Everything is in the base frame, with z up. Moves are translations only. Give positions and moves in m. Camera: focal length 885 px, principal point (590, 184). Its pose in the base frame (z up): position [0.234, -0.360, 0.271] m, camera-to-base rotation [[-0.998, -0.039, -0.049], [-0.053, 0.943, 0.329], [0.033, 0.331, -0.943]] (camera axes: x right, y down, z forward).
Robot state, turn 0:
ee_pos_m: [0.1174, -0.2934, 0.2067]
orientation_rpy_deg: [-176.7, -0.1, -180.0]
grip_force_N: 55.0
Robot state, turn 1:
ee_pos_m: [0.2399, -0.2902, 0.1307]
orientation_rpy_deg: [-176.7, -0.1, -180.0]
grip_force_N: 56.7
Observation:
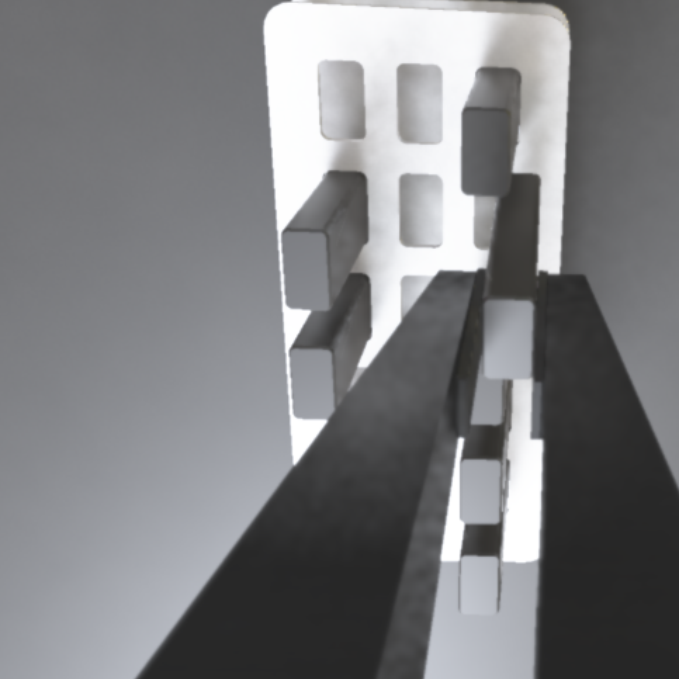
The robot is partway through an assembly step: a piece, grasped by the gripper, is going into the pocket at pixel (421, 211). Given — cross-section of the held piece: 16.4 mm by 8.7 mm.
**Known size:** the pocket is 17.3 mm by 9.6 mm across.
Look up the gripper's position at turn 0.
[0.1174, -0.2934, 0.2067]
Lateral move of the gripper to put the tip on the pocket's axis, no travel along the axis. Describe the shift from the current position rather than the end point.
[0.0214, 0.0046, 0.0000]
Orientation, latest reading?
[-176.7, -0.1, -180.0]
